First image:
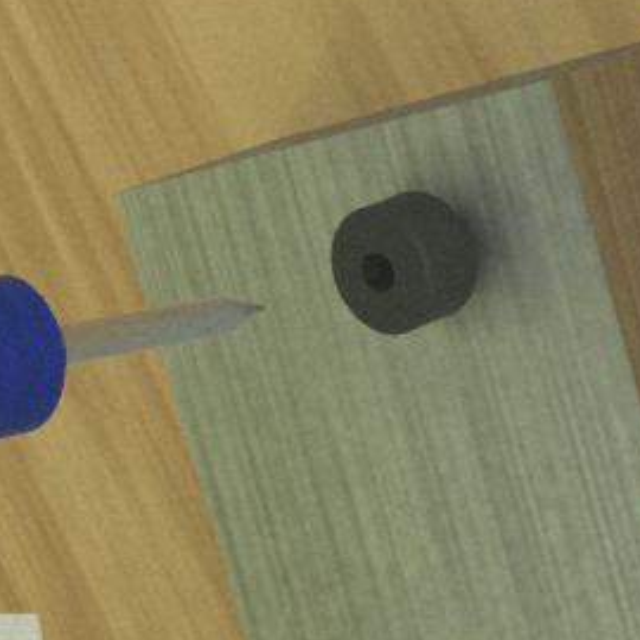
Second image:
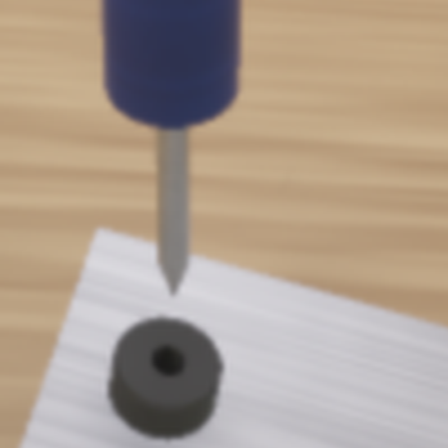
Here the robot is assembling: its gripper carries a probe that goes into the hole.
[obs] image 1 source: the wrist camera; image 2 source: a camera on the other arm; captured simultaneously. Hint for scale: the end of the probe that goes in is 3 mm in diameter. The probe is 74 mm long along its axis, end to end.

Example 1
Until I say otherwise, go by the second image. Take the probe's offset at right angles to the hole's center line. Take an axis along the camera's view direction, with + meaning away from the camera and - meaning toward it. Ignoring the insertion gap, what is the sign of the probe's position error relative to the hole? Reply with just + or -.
-
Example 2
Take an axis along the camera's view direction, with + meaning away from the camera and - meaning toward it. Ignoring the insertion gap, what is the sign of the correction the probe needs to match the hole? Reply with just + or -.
+
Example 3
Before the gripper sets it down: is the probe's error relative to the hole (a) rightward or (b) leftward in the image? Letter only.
b
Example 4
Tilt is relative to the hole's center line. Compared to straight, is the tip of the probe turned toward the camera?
Yes
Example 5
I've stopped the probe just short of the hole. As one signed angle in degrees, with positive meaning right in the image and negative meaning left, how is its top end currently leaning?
-7.7°
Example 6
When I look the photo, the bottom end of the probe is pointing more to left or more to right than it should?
right
